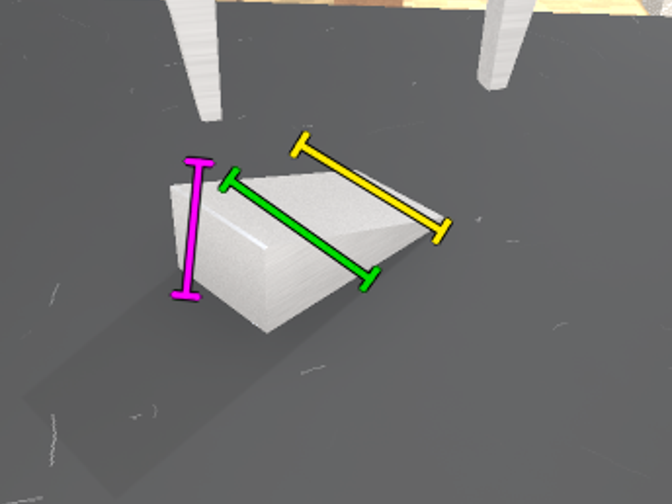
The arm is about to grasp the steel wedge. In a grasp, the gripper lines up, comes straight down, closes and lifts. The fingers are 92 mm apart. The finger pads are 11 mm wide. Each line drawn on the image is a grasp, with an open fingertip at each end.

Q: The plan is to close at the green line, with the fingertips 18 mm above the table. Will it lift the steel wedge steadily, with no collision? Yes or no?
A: Yes
